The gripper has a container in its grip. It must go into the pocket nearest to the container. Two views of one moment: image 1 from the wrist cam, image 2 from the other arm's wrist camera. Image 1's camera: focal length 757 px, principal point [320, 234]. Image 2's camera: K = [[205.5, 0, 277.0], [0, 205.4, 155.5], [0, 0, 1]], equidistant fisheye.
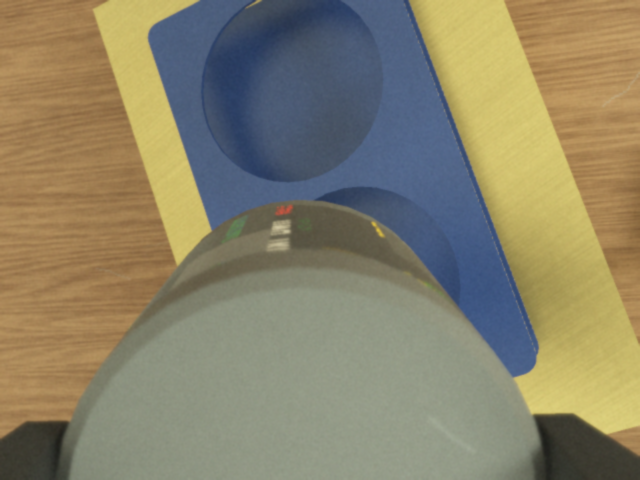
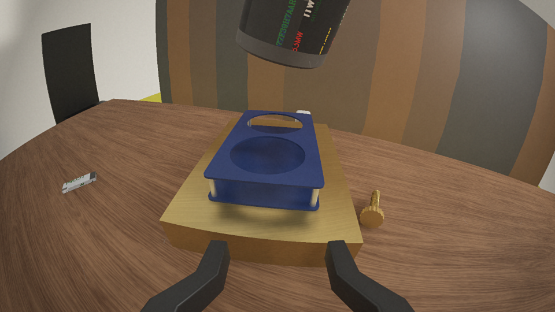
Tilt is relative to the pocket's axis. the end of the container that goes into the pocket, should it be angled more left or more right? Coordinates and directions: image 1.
right

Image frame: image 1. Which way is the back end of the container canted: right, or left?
It's canted right.

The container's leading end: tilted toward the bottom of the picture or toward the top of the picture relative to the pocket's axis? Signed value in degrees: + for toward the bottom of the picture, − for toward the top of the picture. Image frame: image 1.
-9

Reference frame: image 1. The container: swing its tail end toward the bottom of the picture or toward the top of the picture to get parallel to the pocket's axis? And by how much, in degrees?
9 degrees up

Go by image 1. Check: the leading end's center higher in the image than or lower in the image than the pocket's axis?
lower

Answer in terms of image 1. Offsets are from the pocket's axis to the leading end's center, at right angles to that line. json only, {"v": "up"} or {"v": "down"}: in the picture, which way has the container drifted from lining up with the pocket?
{"v": "down"}

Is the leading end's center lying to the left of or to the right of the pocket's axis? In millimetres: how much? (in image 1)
9.9 mm right

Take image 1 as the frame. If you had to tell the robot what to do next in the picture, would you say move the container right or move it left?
I'd say move it left.
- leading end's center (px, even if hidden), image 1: [301, 339]
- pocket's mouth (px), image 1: [359, 286]
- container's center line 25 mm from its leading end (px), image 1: [302, 378]
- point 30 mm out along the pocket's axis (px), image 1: [333, 292]
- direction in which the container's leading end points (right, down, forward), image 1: [-0.03, -0.16, 0.99]
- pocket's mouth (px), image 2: [267, 152]
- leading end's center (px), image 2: [280, 49]
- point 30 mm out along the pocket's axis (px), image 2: [268, 120]
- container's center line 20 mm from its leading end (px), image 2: [288, 23]
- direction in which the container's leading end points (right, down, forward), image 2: [-0.27, 0.65, 0.71]
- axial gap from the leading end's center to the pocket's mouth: 87.0 mm
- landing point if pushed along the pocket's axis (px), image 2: [274, 158]
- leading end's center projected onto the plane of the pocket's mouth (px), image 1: [388, 304]

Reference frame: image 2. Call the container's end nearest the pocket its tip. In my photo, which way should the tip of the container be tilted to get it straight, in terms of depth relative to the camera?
Toward the camera

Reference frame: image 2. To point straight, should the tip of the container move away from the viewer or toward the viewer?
toward
